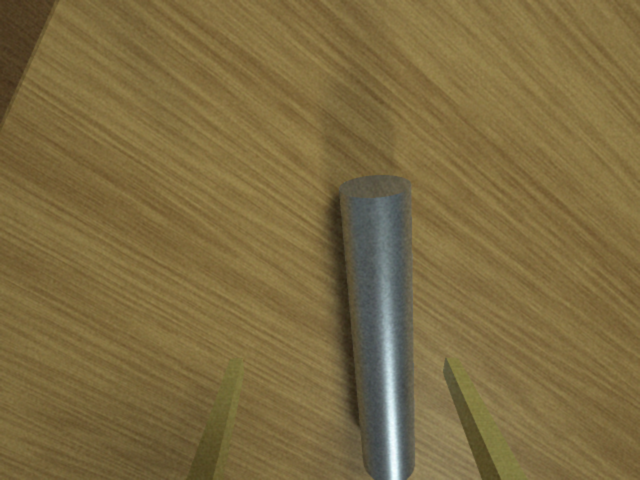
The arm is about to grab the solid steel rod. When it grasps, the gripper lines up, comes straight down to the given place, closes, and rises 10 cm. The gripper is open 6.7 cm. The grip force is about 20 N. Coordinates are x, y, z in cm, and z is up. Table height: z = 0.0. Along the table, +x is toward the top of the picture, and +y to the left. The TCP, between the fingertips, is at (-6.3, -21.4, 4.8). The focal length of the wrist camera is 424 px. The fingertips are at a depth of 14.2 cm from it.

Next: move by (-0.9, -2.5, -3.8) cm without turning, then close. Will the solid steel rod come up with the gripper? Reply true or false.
true

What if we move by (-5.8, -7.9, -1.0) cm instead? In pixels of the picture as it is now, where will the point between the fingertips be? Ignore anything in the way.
(529, 457)

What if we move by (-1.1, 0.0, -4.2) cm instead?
(337, 317)
